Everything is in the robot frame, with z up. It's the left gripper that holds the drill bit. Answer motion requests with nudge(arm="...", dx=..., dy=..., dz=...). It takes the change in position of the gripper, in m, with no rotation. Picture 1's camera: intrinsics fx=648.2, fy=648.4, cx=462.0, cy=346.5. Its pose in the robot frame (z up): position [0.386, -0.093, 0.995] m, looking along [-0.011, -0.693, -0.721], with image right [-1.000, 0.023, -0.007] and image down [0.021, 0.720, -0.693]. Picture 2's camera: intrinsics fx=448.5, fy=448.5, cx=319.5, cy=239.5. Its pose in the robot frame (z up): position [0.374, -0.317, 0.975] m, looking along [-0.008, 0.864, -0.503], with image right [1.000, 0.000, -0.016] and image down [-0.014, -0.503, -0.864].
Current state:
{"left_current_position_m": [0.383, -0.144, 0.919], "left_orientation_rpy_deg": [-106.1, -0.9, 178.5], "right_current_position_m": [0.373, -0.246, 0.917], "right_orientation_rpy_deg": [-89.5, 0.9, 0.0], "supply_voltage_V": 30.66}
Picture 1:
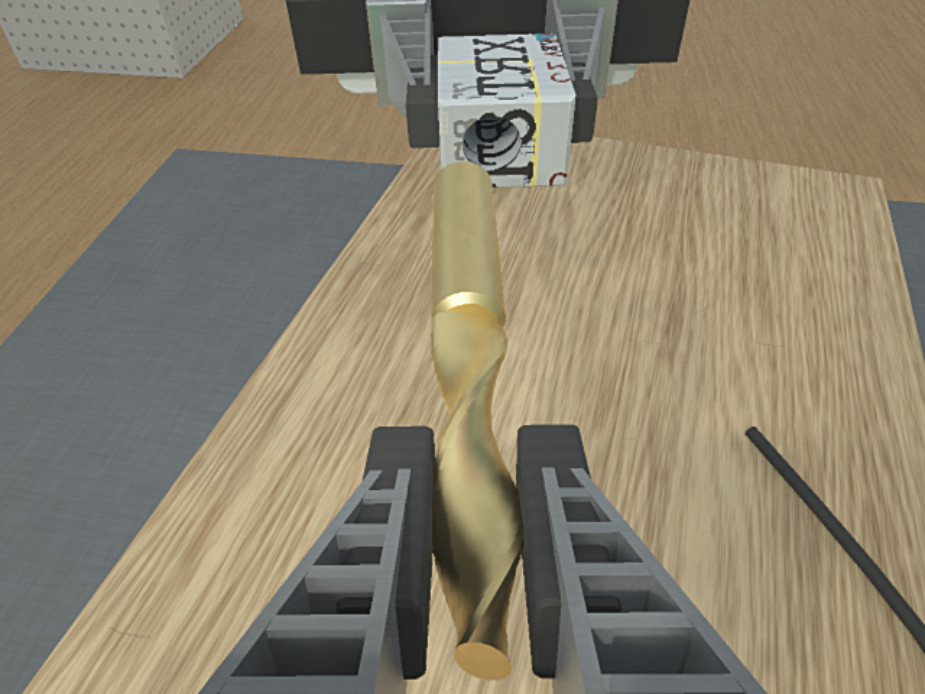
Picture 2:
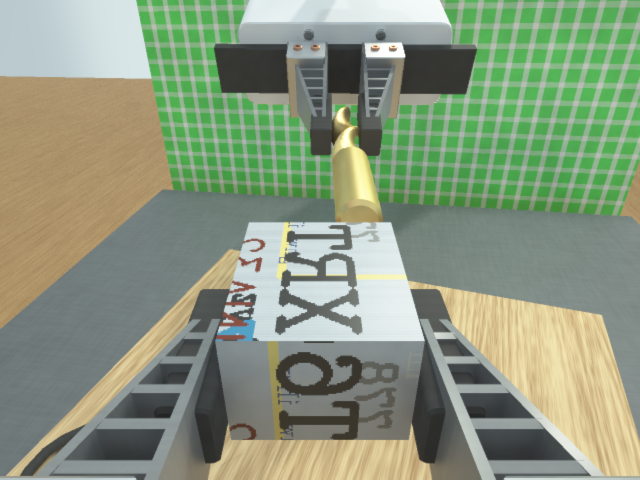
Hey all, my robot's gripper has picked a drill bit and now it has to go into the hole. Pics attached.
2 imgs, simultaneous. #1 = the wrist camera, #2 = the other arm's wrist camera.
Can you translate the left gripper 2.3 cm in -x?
nudge(arm="left", dx=-0.023, dy=0.000, dz=0.000)
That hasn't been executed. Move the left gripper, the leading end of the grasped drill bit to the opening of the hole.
nudge(arm="left", dx=-0.007, dy=-0.018, dz=0.000)
